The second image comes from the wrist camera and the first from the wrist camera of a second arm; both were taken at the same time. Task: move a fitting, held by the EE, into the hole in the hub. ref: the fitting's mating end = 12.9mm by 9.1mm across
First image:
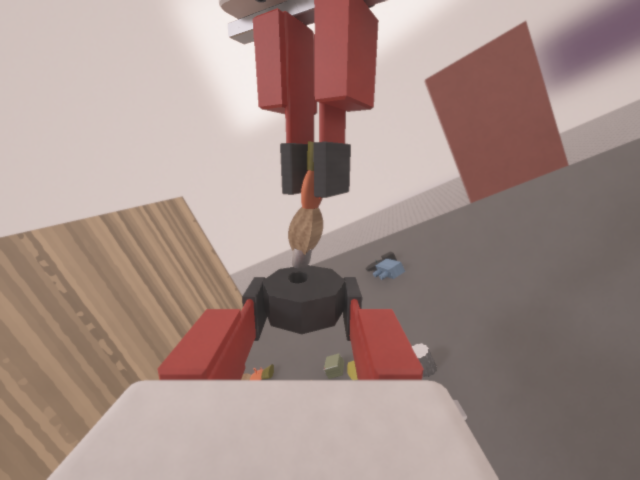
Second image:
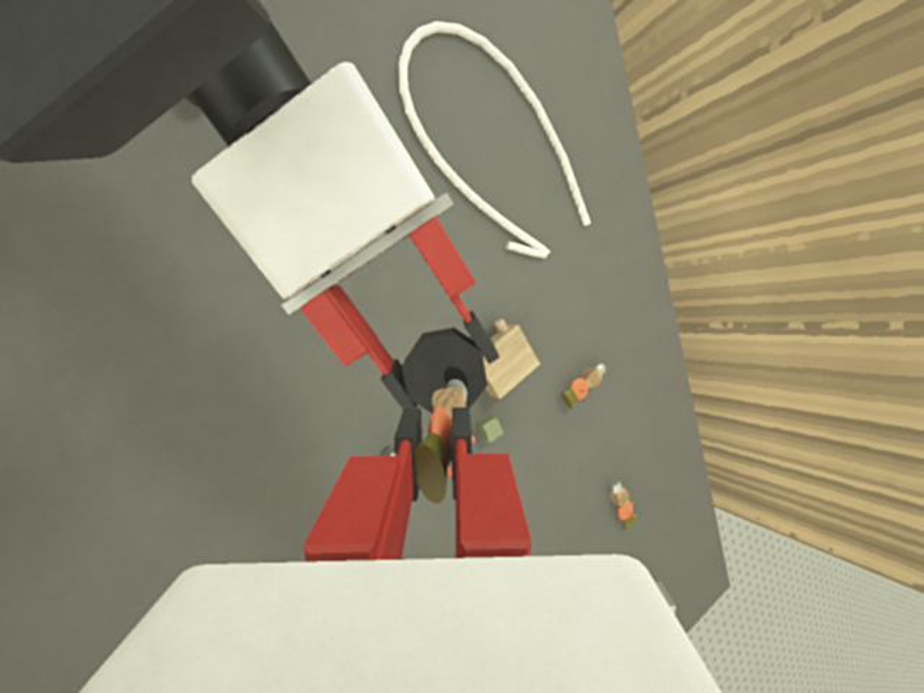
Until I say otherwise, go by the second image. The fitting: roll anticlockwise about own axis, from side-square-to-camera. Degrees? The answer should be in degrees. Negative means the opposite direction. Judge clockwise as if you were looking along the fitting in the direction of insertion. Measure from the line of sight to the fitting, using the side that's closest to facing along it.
26.9
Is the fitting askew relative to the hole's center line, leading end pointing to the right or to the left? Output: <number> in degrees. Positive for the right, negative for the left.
9.3
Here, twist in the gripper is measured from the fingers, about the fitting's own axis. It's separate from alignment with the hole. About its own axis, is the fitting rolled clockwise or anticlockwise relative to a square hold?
anticlockwise
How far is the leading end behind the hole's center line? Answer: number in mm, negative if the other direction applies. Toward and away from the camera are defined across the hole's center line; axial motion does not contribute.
3.0
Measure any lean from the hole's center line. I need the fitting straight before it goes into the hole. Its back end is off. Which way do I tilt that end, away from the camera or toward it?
Toward the camera.
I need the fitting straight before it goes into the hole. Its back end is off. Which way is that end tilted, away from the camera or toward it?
Away from the camera.
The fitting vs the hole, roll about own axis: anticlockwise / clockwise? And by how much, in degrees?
clockwise, 22.3 degrees
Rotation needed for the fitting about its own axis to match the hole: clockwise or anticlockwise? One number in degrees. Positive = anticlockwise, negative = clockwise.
22.3
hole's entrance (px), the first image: (298, 276)
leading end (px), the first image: (300, 264)
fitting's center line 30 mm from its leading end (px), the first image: (310, 208)
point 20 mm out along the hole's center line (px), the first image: (297, 239)
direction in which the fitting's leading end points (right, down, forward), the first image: [-0.19, 0.94, 0.28]
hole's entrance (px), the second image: (455, 380)
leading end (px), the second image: (457, 390)
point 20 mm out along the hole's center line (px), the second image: (455, 395)
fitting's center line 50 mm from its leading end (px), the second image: (435, 456)
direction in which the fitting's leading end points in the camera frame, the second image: [0.14, -0.35, 0.93]
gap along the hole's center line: 5.5 mm
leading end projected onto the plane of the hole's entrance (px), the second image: (457, 385)
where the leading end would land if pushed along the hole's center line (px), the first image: (300, 274)
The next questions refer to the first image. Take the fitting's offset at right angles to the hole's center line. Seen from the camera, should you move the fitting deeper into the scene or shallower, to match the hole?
Shallower
